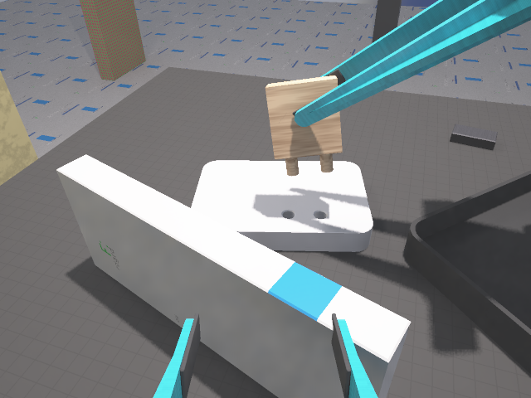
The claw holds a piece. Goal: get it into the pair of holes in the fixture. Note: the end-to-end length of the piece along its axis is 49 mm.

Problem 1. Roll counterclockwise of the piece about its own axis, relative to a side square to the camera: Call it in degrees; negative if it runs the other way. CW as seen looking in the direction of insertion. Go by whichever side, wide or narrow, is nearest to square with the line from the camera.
-1
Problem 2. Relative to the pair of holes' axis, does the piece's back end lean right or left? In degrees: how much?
left, 8 degrees
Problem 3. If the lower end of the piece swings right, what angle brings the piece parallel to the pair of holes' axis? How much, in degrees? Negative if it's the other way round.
-8
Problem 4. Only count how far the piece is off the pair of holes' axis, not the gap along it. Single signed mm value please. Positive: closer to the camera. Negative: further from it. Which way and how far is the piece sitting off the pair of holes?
-2.6
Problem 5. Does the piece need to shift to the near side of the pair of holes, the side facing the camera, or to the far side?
near
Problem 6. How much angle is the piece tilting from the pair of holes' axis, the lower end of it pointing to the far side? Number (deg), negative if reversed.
-16
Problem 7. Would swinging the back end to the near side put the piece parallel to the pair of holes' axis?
yes
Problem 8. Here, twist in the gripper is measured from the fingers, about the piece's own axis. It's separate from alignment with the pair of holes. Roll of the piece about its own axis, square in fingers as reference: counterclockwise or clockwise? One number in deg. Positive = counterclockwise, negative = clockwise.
13
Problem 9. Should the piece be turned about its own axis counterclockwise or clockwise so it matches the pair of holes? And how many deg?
counterclockwise, 1 degree
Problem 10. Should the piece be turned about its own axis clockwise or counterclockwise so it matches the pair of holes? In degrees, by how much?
counterclockwise, 1 degree
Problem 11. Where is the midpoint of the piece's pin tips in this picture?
x=310, y=173
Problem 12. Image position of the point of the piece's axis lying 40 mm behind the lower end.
x=302, y=99
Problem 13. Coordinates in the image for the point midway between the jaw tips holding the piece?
x=301, y=108
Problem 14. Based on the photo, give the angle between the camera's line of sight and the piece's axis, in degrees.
72 degrees
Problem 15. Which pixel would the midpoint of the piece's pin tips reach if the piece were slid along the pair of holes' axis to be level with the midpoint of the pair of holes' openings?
x=308, y=211
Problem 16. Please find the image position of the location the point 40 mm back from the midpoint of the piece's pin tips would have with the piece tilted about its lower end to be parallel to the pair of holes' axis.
x=313, y=105
